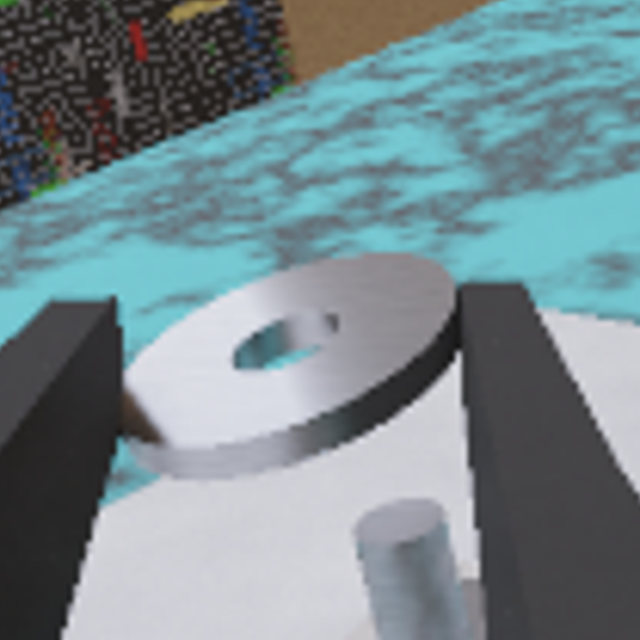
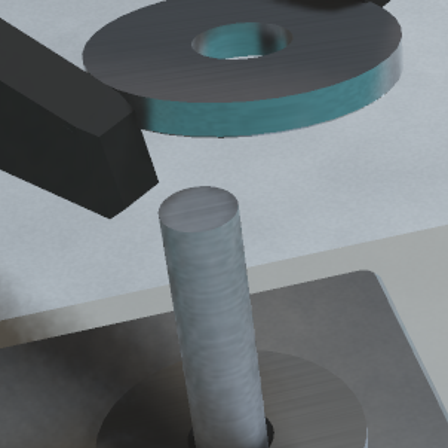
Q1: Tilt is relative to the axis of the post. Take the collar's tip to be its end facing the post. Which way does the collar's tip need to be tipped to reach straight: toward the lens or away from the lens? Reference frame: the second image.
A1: Away from the lens, by 9°.

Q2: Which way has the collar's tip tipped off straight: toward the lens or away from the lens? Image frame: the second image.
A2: Toward the lens, by 9°.

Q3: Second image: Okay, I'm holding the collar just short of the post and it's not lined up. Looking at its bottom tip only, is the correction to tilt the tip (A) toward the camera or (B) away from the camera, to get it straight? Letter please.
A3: B

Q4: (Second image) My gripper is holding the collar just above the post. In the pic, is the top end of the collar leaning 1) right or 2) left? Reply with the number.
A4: 1

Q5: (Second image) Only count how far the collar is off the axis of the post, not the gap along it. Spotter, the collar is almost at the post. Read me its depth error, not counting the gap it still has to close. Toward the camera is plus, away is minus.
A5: -2 mm

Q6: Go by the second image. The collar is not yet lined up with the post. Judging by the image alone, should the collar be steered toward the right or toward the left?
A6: Toward the left
